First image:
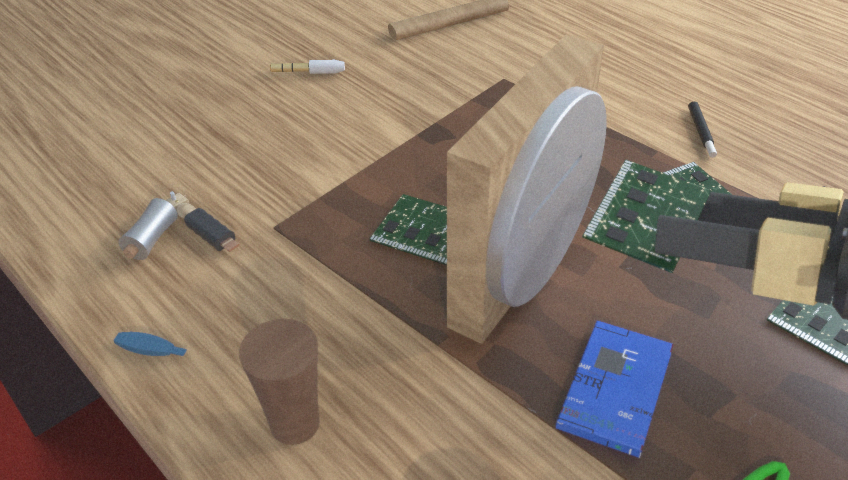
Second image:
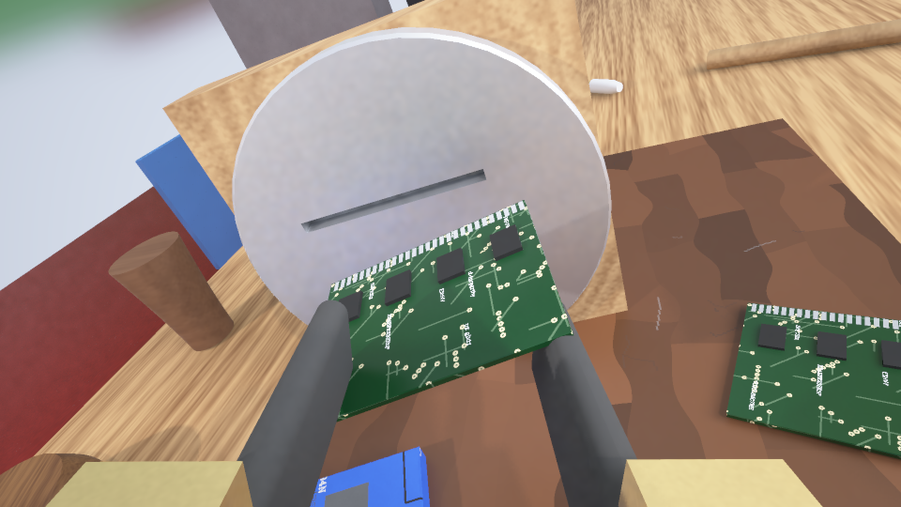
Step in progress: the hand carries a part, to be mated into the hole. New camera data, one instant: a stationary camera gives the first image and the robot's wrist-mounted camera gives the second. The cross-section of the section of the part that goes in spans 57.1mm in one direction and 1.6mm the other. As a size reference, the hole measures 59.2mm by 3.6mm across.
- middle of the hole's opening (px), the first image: (556, 186)
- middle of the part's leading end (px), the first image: (604, 197)
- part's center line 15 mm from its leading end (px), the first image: (632, 207)
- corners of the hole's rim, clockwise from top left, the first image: (582, 152), (581, 158), (528, 223), (529, 217)
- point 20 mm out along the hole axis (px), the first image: (593, 200)
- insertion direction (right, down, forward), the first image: [-0.84, -0.37, 0.40]
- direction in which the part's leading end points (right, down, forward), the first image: [-0.87, -0.37, 0.32]
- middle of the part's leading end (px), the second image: (424, 245)
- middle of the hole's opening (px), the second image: (390, 202)
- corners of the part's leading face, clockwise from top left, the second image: (334, 282), (520, 200), (523, 205), (337, 286)
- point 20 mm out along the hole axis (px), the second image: (380, 238)
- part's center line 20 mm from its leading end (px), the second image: (425, 296)
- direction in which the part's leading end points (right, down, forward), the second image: [-0.06, -0.59, 0.80]
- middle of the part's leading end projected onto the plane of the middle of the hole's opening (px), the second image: (429, 206)
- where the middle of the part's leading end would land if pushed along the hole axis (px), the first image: (565, 182)
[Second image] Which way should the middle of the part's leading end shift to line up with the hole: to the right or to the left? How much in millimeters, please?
12 mm left
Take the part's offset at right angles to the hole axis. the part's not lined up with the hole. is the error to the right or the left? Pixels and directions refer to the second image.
to the right
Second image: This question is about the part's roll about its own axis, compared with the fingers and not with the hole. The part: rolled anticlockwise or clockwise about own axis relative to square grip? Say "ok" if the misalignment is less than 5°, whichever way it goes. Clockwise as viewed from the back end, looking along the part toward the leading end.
anticlockwise
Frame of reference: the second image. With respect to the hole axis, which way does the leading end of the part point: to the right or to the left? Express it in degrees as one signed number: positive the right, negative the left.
-5
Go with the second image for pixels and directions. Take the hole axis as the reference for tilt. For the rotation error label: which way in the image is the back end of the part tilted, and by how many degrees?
Right, 5°
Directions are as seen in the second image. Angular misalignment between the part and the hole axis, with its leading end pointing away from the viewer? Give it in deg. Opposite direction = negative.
-1
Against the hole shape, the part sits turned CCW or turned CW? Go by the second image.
CCW
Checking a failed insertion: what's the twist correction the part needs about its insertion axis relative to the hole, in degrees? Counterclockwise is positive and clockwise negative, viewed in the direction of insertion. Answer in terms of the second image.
-7°
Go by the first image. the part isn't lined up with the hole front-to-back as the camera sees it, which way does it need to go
forward, toward the camera
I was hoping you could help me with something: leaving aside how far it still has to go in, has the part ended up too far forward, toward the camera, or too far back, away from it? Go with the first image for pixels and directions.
back
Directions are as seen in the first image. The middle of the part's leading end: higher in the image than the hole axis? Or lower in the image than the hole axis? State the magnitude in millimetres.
3 mm higher
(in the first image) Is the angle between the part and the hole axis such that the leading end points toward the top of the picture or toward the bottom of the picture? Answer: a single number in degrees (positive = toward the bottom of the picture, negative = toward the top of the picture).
0
